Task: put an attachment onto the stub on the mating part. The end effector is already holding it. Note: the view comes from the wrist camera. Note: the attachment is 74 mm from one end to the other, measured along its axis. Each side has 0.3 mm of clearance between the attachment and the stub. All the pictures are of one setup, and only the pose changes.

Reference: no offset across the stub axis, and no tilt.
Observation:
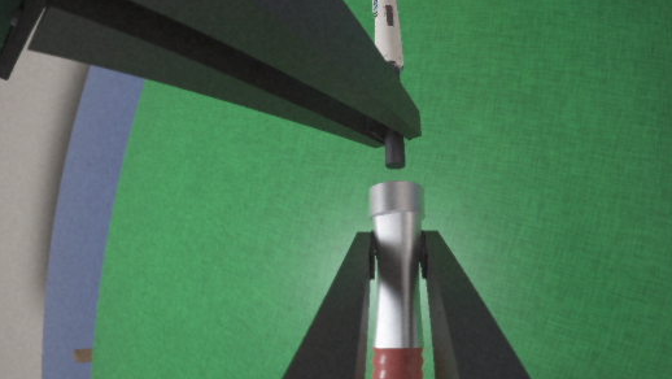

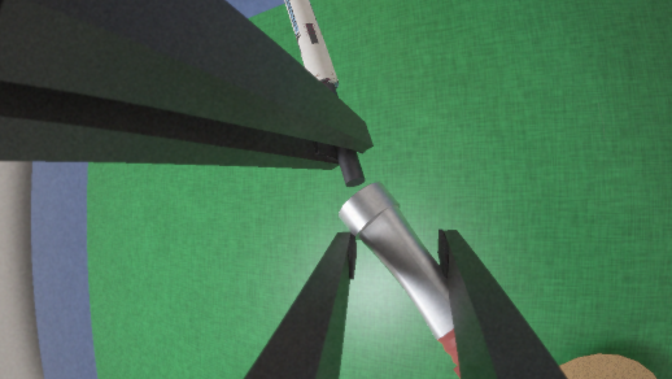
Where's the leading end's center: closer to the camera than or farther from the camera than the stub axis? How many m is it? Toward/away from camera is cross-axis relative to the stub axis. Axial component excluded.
0.0026 m farther
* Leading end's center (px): (360,200)
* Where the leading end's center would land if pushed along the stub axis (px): (356,185)
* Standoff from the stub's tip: 0.0057 m

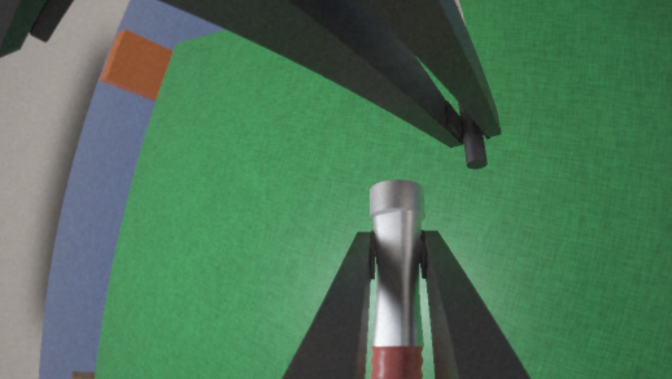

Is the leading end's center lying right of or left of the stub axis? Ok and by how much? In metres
0.0280 m left

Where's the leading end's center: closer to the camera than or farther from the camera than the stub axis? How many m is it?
0.0071 m farther
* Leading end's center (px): (396,190)
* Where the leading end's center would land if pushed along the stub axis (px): (396,179)
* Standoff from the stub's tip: 0.0039 m

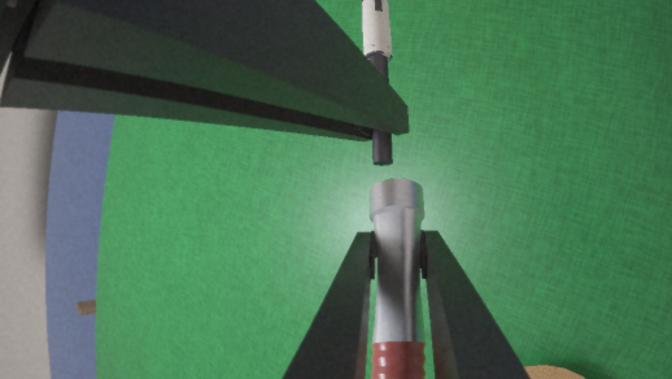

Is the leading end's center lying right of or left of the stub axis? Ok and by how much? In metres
0.0044 m right

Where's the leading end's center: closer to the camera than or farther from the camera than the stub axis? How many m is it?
0.0018 m farther
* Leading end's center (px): (396,191)
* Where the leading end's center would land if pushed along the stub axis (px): (395,164)
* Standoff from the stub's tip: 0.0096 m

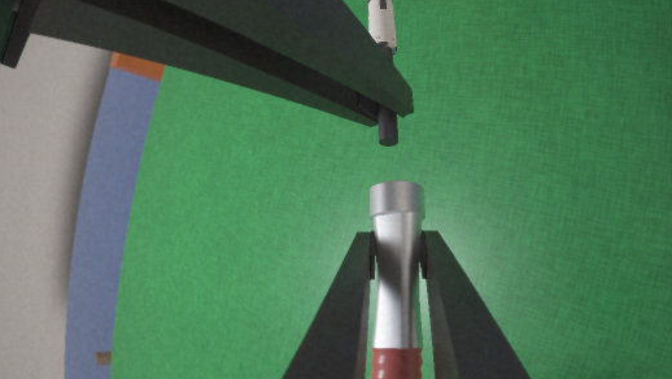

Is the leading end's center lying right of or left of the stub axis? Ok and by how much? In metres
0.0022 m right

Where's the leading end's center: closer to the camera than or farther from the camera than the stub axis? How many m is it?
0.0018 m farther
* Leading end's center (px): (396,189)
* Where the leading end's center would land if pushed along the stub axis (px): (395,144)
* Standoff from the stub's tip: 0.0173 m

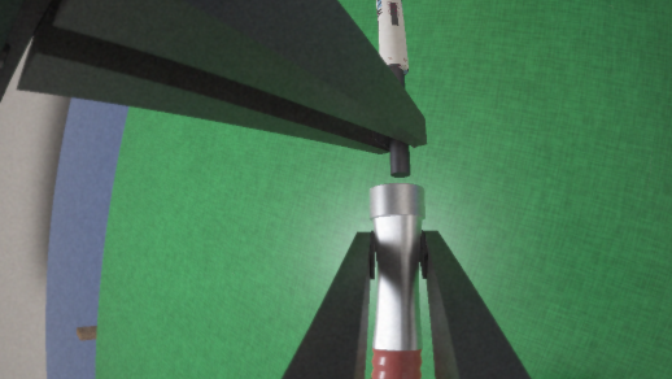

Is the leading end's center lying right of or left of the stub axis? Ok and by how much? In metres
0.0015 m left

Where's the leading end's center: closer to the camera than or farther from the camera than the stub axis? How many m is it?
0.0019 m closer
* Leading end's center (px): (396,189)
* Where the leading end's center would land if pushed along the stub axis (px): (396,173)
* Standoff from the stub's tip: 0.0057 m

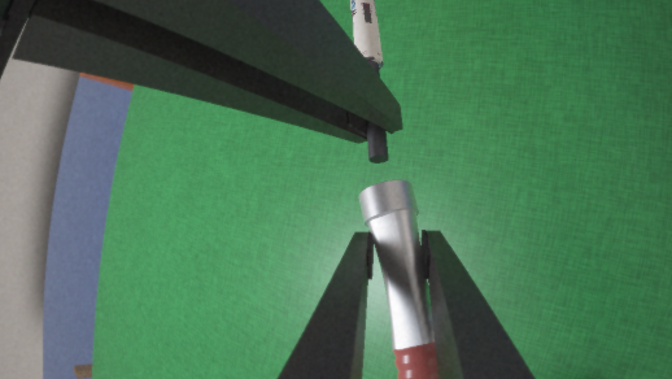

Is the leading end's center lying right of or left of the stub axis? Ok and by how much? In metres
0.0014 m right

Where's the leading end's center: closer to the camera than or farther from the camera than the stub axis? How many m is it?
0.0000 m
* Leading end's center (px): (385,191)
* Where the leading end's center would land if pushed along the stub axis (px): (382,159)
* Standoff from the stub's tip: 0.0121 m

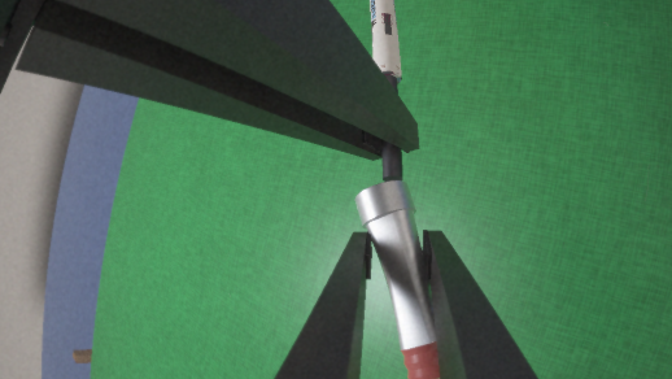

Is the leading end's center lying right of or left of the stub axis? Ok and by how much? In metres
0.0042 m left

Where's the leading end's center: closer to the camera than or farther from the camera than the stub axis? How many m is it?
0.0000 m
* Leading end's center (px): (381,191)
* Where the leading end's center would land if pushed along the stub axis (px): (380,179)
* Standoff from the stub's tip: 0.0045 m
